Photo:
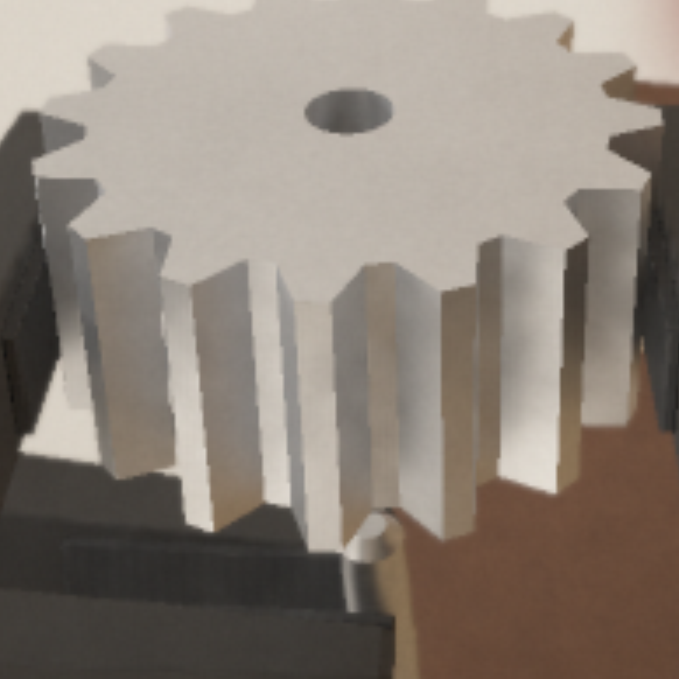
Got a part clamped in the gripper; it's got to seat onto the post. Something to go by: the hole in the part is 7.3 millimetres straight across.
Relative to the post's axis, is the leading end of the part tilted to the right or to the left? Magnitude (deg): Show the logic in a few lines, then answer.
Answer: Leading end at (357,333)
20 mm back along its center line: (350,136)
If it were straight, that would be at (332,137)
The difference has a component of 18.2 px to the right
At about 12.31 px/mm, that's 18.2 / 12.31 = 1.5 mm
Its tail end leans asin(1.5 / 20) = 4° that way, so its leading end points to the left
Final answer: left, 4°
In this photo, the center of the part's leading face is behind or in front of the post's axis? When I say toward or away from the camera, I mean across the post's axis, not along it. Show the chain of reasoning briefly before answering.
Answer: Leading end at (357,333), post at (368,524)
Gap along the axis ≈ 24.2 mm
Pushed straight on, it lands at (384,537)
Its miss has a component of 15.0 px toward the viewer
Scale that way ≈ 7.89 px/mm
Offset = 15.0 / 7.89 = 1.9 mm
Final answer: in front
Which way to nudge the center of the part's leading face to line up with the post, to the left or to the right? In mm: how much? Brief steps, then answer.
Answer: Leading end at (357,333), post at (368,524)
Gap along the axis ≈ 24.2 mm
Pushed straight on, it lands at (384,537)
Its miss has a component of 13.7 px to the right
Scale that way ≈ 10.6 px/mm
Offset = 13.7 / 10.6 = 1.3 mm
Final answer: left, 1.3 mm
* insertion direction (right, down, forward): [0.08, 0.89, 0.44]
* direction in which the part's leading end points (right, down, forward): [0.01, 0.90, 0.44]
